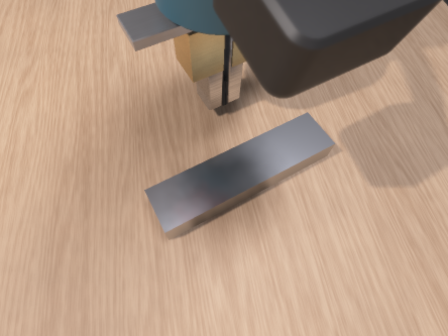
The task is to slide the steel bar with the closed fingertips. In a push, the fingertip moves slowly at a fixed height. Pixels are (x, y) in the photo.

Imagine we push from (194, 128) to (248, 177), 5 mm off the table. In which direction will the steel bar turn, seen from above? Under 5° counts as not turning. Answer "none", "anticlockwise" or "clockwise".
none
